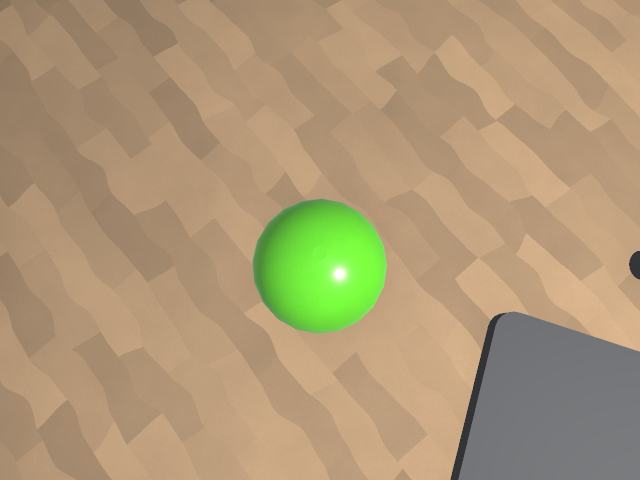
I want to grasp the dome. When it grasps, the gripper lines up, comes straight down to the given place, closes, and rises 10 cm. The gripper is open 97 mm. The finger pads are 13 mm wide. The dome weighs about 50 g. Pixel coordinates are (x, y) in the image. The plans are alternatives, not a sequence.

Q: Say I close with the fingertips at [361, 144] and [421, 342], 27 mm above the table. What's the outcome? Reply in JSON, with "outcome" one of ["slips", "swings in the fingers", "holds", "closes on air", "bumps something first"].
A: {"outcome": "closes on air"}

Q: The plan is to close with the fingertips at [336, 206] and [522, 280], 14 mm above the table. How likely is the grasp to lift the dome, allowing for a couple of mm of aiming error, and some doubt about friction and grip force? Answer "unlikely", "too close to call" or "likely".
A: unlikely
